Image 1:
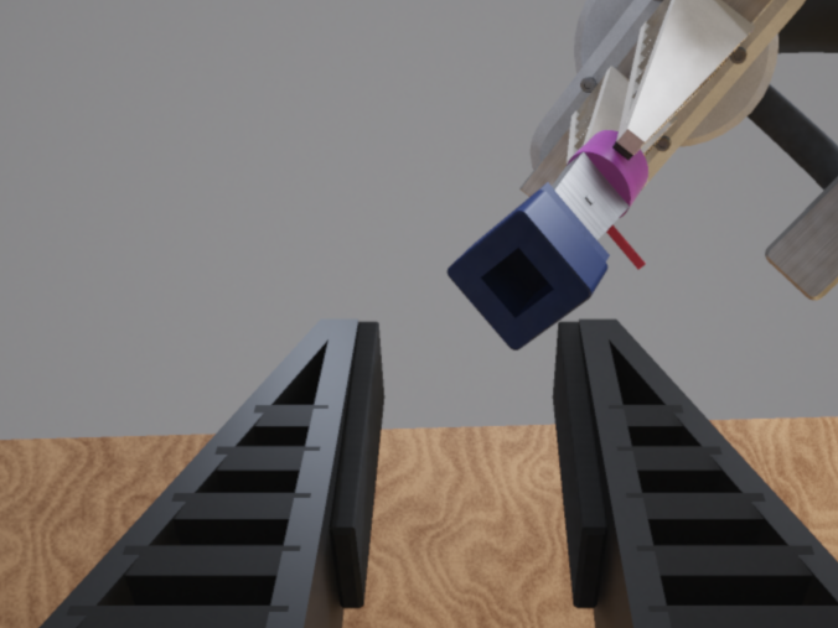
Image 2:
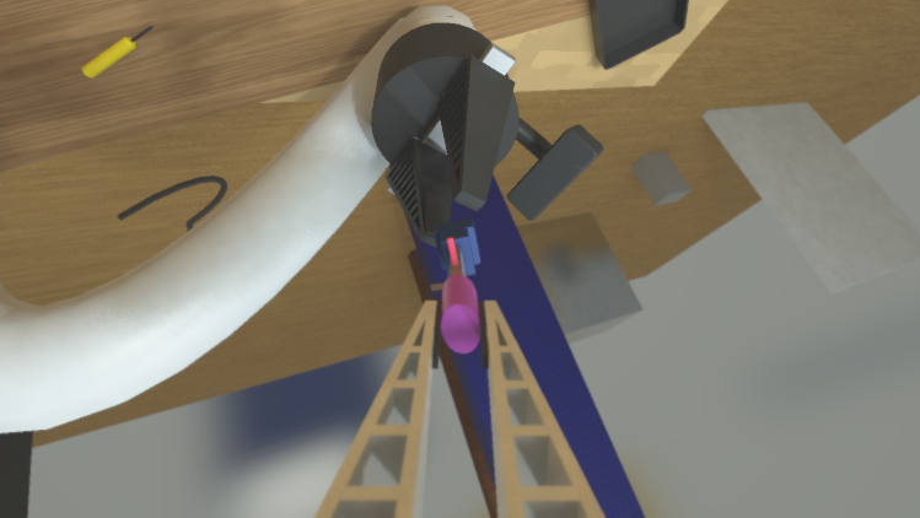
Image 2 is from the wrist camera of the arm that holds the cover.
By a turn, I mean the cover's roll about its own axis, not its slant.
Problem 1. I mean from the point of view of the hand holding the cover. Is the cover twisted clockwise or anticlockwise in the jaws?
anticlockwise
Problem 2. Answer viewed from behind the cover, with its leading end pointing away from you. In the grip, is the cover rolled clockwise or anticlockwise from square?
anticlockwise
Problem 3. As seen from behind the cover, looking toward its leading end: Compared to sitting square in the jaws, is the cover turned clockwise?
no
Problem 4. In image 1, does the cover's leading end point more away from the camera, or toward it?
toward
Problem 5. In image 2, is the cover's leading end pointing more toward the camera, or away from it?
away
